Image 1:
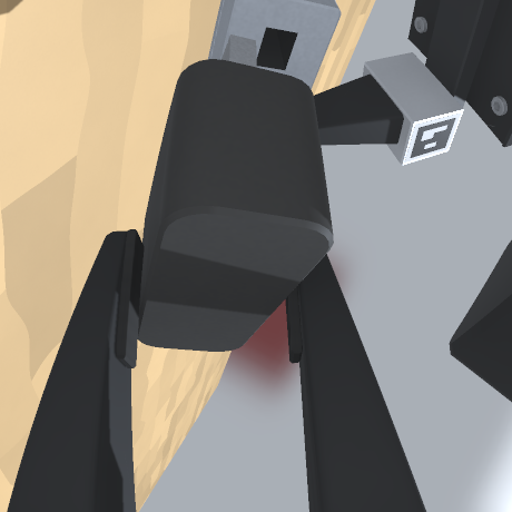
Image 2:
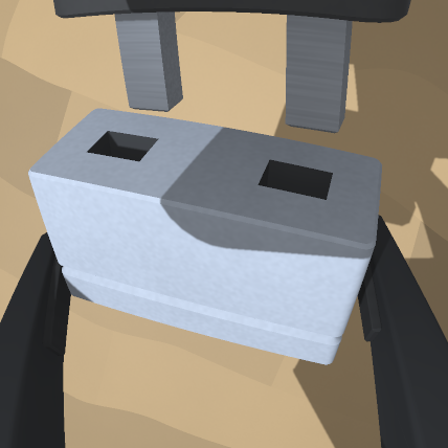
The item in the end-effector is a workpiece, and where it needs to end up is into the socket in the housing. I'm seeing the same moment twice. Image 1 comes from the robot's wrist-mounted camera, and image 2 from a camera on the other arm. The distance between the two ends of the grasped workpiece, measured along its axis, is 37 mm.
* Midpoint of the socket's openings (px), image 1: x=259, y=100
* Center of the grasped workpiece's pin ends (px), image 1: x=218, y=100
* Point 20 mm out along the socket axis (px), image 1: x=269, y=180
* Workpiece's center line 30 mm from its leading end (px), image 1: x=213, y=254
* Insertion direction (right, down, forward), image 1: [-0.12, -0.84, 0.54]
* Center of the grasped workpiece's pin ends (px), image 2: x=230, y=113
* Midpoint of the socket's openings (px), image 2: x=204, y=159
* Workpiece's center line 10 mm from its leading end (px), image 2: x=226, y=37
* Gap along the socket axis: 2 mm
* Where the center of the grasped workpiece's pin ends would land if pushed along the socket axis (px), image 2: x=229, y=129
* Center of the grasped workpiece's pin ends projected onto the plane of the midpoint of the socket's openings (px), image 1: x=218, y=92
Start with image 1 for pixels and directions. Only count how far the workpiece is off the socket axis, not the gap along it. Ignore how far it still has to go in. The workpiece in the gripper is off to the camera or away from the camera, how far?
To the camera, 3 mm.
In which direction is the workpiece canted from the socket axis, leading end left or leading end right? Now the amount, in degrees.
Right, 3°
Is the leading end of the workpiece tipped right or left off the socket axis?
Right
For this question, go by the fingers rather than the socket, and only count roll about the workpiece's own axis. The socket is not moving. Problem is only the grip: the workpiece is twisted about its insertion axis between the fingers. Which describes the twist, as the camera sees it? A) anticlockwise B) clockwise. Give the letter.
B
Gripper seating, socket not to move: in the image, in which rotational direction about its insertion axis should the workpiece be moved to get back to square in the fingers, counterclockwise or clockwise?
Counterclockwise
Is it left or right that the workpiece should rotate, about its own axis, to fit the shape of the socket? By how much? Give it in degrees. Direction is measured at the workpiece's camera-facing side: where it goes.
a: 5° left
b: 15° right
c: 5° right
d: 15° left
a
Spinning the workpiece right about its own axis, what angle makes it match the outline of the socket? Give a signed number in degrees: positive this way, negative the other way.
-5
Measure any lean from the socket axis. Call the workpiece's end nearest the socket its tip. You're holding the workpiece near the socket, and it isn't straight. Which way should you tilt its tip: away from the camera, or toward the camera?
away
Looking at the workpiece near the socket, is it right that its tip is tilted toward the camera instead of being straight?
Yes
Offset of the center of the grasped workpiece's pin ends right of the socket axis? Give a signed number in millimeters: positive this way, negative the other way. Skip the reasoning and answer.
-7
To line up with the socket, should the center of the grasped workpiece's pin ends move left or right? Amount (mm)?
Right, 7 mm
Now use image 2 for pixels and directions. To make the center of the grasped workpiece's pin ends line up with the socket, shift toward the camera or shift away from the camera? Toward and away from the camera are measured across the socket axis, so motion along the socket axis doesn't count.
Toward
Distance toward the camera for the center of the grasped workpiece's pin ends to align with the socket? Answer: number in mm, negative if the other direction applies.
7
